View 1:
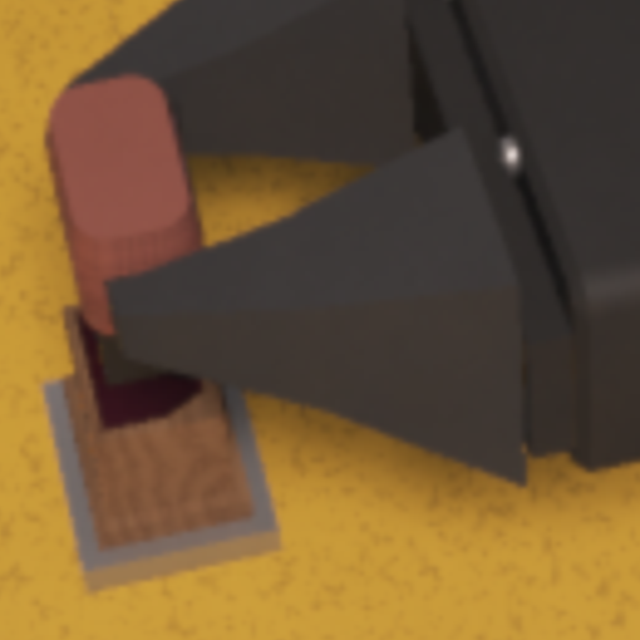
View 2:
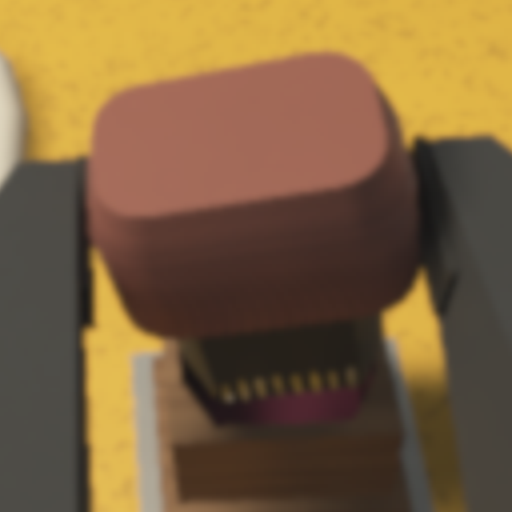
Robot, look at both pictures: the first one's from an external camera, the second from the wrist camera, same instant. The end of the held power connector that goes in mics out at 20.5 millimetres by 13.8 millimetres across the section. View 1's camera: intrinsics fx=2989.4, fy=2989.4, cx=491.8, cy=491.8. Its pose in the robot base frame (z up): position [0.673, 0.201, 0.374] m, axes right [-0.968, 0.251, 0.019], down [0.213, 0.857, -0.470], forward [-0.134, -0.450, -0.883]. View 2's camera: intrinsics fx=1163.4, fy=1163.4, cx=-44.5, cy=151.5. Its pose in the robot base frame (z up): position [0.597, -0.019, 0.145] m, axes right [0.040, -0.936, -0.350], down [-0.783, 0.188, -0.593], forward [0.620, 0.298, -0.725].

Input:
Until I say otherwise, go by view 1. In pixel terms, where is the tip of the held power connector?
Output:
(144, 312)
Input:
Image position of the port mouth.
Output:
(141, 360)
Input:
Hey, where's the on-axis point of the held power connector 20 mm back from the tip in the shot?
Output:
(130, 226)
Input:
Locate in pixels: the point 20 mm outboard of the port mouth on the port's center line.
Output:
(123, 263)
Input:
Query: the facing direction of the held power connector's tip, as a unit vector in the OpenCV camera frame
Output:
[-0.01, 0.49, 0.87]
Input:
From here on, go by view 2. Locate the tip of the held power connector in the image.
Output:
(281, 335)
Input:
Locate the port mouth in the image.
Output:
(275, 364)
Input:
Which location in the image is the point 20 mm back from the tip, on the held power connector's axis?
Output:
(256, 231)
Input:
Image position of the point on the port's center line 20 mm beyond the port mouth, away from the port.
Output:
(277, 268)
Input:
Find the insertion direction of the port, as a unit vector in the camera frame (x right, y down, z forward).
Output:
[0.20, 0.61, 0.76]
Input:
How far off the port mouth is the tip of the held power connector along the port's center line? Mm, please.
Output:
9 mm
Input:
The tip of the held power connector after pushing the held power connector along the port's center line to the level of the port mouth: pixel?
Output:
(280, 376)
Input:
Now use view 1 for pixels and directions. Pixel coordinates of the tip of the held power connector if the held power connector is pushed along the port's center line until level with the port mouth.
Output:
(151, 356)
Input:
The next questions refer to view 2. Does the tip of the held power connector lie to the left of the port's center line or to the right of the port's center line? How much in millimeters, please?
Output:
1 mm right
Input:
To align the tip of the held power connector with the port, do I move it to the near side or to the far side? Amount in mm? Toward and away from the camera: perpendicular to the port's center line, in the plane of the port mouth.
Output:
1 mm to the far side
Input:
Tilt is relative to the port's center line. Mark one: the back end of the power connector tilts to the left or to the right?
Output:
left
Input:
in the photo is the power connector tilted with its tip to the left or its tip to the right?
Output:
right
